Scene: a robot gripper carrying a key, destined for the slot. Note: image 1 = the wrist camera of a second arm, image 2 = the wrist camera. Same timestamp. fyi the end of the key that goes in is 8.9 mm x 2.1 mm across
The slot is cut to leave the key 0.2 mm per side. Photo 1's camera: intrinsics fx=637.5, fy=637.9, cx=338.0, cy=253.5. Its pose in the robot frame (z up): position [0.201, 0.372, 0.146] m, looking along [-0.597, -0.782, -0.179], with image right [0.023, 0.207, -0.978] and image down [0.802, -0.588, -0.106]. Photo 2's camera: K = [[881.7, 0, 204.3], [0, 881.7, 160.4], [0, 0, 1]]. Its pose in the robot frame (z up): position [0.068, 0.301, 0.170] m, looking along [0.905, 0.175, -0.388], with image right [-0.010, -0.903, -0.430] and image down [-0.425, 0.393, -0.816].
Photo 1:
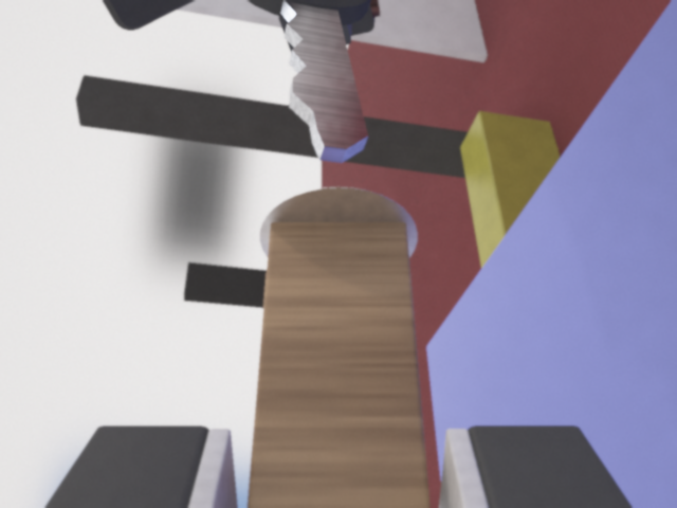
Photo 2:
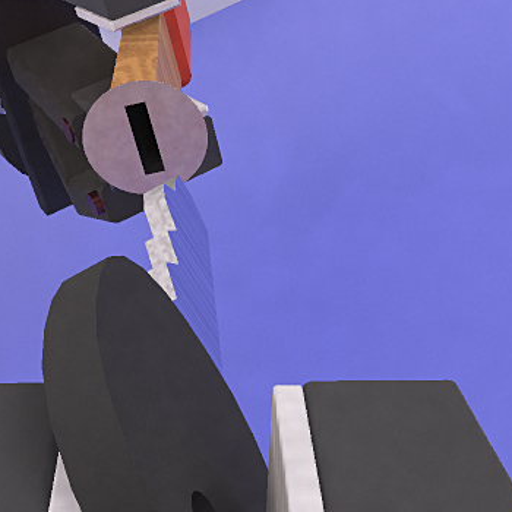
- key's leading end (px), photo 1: (333, 154)
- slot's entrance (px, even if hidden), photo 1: (338, 241)
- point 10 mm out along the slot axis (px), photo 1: (338, 165)
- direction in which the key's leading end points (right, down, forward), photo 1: [0.13, 0.76, -0.64]
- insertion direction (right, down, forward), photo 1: [0.00, 0.80, -0.60]
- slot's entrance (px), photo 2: (145, 138)
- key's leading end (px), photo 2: (175, 189)
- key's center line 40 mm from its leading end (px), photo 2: (181, 427)
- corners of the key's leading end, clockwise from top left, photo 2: (160, 184), (178, 174), (191, 195), (173, 205)
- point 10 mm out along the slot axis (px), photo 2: (141, 177)
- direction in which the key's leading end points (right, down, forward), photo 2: [-0.04, -0.32, 0.95]
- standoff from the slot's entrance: 15.8 mm
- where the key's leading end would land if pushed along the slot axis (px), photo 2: (177, 126)
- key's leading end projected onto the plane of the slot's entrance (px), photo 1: (332, 266)
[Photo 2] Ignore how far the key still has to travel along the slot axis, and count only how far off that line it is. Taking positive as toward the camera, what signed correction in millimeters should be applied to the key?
-1.8 mm
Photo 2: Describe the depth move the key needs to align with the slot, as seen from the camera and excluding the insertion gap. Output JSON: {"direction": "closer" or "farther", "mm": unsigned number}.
{"direction": "farther", "mm": 1.8}
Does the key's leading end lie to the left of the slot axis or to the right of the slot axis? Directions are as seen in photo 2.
right
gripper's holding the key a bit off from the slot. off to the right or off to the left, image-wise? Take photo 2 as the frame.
to the right
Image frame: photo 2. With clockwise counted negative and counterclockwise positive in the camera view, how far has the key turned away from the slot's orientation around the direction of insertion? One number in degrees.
+16.0°
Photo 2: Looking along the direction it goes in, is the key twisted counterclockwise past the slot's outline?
Yes.
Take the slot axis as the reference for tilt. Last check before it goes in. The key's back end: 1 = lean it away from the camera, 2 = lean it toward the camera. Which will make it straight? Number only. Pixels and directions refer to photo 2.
1
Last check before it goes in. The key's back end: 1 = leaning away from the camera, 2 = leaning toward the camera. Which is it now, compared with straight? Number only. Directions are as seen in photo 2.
2
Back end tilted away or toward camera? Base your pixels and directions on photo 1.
away
